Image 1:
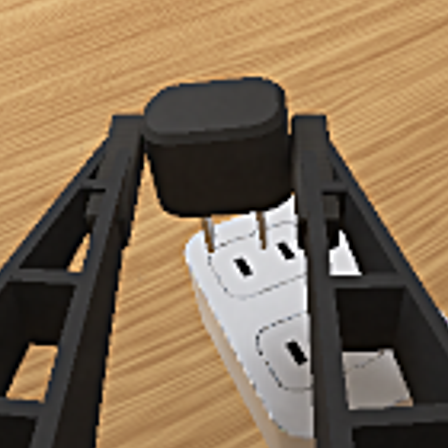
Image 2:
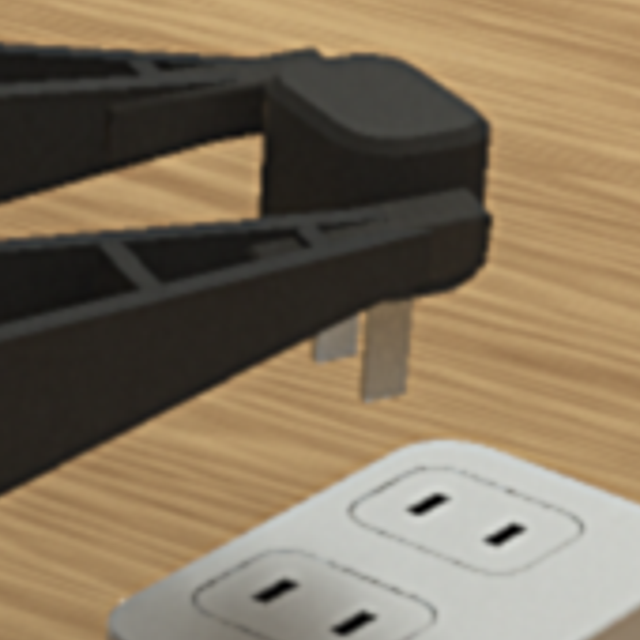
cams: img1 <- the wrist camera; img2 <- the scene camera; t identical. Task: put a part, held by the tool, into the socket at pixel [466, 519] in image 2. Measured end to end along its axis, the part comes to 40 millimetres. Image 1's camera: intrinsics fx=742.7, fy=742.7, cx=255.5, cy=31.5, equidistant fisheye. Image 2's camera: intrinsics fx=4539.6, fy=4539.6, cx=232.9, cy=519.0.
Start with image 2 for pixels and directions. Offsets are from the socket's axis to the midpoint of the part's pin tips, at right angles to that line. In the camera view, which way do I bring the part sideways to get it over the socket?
To the right
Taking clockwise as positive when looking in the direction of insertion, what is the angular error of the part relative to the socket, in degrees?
23°
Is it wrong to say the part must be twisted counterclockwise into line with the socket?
No
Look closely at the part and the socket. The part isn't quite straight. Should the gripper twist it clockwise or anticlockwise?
anticlockwise
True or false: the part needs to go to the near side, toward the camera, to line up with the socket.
False
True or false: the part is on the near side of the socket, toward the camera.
True
